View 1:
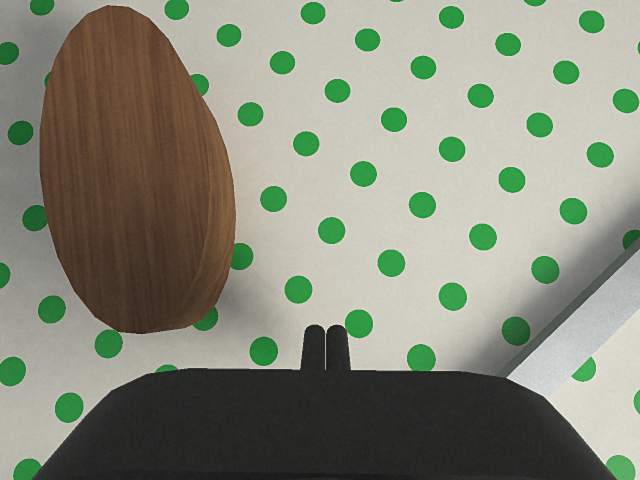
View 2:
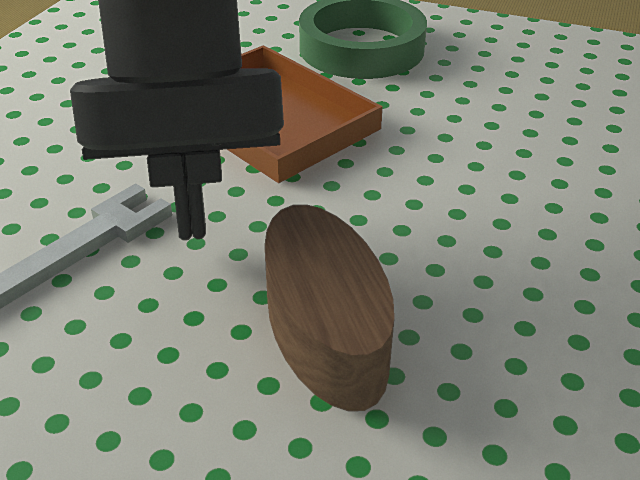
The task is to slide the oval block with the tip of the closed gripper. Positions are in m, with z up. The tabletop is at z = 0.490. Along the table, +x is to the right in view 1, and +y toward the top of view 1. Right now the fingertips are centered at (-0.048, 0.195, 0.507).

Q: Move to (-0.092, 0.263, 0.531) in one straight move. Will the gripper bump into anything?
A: Yes
